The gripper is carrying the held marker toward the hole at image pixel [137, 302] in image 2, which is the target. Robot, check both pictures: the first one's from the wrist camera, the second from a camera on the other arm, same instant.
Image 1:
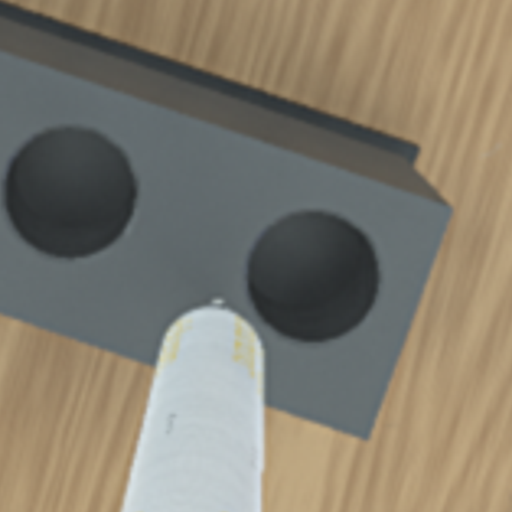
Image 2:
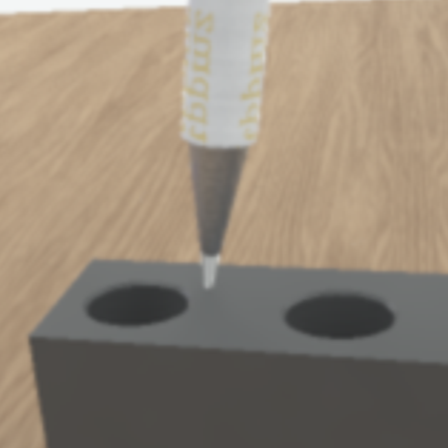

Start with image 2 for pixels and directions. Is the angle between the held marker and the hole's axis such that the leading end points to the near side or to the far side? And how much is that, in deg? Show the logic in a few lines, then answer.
Leading end at (208, 287)
30 mm back along its center line: (219, 125)
If it were straight, that would be at (203, 125)
The difference has a component of 0.7 px to the near side
At about 1.48 px/mm, that's 0.7 / 1.48 = 0.5 mm
Its back end leans asin(0.5 / 30) = 1° that way, so its leading end points to the far side
Final answer: 1° to the far side

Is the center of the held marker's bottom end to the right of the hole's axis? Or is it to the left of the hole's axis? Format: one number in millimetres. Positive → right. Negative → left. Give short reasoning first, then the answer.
Leading end at (208, 287), hole at (137, 302)
Gap along the axis ≈ 0.2 mm
Pushed straight in, it lands at (208, 288)
Its miss has a component of 71.4 px right
Scale that way ≈ 5.06 px/mm
Offset = 71.4 / 5.06 = 14.1 mm
Final answer: 14.1

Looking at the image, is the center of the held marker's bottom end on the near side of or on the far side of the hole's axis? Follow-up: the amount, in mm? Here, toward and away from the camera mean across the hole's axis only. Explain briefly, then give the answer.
Image 2: leading end at (208, 287), hole at (137, 302)
Image 1: leading end at (218, 303), hole at (313, 278)
Let g be the gap along the axis, d the offset away from image 2's camera, and s the offset to the right in image 2
s ≈ 14.1 mm
In image 2 it looks 1.8 mm out along the axis: 0.92 g + 0.4 d - 0.02 s = 1.8
In image 1 it looks -2.4 mm out along the axis: 0.28 g + 0.84 d - 0.46 s = -2.4
Solving: g = 0.2 mm, d = 4.8 mm
Final answer: 4.8 mm to the far side

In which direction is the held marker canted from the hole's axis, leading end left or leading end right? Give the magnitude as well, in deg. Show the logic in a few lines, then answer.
Leading end at (208, 287)
30 mm back along its center line: (219, 125)
If it were straight, that would be at (203, 125)
The difference has a component of 15.9 px right
At about 5.63 px/mm, that's 15.9 / 5.63 = 2.8 mm
Its back end leans asin(2.8 / 30) = 5° that way, so its leading end points left
Final answer: 5° left
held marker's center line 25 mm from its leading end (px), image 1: (212, 351)
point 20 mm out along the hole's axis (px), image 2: (129, 197)
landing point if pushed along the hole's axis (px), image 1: (218, 303)

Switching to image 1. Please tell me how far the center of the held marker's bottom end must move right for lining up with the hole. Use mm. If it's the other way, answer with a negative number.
14.9

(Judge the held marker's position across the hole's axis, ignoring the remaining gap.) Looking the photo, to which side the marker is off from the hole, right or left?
Left

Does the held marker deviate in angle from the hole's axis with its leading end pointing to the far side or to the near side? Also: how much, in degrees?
3° to the far side

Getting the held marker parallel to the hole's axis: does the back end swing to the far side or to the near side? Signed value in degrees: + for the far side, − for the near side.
3
